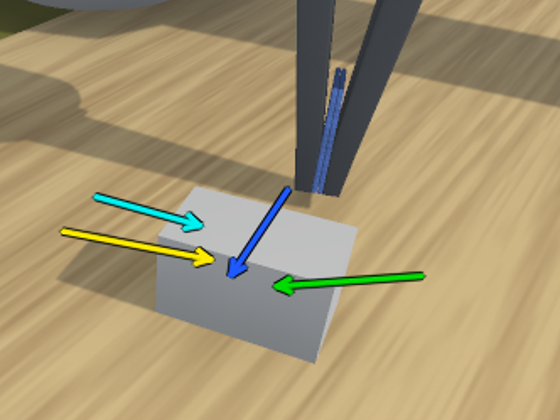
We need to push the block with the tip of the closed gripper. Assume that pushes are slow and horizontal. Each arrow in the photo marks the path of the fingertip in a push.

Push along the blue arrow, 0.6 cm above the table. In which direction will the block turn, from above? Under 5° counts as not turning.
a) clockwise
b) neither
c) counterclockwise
c
